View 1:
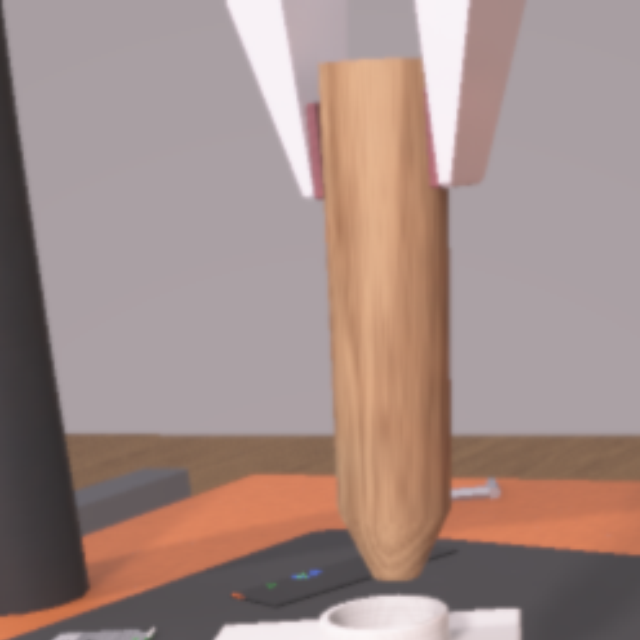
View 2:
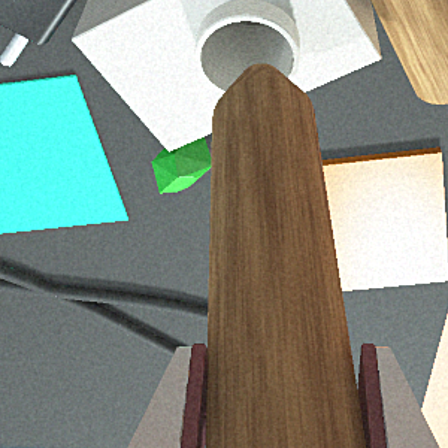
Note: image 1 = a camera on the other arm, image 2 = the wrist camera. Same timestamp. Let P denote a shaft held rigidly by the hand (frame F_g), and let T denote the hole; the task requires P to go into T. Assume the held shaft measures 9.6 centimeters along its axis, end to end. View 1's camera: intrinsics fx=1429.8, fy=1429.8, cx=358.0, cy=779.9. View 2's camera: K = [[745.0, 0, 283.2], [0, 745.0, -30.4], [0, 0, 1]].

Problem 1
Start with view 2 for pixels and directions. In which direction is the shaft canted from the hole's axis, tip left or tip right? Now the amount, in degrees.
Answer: left, 4°
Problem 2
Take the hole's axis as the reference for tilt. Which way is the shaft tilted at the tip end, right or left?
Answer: Left
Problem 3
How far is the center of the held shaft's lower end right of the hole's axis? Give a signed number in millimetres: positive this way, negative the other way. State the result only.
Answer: 4
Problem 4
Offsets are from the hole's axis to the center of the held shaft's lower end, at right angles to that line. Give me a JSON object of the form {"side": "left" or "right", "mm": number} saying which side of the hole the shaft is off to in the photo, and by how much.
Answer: {"side": "right", "mm": 4}
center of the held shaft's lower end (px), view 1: (396, 574)
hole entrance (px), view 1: (383, 612)
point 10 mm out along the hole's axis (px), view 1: (379, 566)
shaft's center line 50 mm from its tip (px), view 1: (389, 324)
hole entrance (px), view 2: (247, 59)
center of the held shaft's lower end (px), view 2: (261, 79)
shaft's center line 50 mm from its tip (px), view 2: (272, 247)
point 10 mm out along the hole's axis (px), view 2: (245, 84)
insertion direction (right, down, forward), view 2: [0.00, -0.50, 0.86]
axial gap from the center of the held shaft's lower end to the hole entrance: 9 mm
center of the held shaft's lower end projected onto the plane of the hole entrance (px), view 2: (261, 58)
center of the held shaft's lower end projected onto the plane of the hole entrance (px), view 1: (399, 613)
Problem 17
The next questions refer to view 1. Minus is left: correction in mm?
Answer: -3 mm
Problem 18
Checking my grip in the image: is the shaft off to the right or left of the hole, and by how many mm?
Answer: Right, 3 mm
